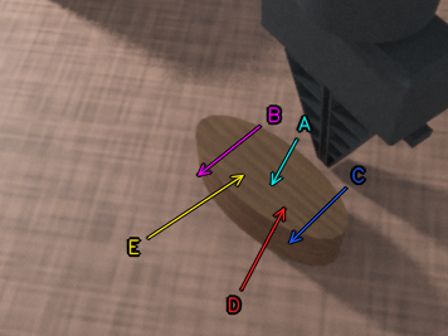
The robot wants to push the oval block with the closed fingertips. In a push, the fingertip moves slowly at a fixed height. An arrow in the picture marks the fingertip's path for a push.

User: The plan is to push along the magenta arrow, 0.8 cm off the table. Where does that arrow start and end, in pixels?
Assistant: From (259, 126) to (198, 174)

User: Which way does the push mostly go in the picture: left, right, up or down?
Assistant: left

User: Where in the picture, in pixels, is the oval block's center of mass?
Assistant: (267, 189)

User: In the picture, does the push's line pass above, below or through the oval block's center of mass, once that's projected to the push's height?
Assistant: Above it

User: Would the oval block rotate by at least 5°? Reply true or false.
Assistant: true
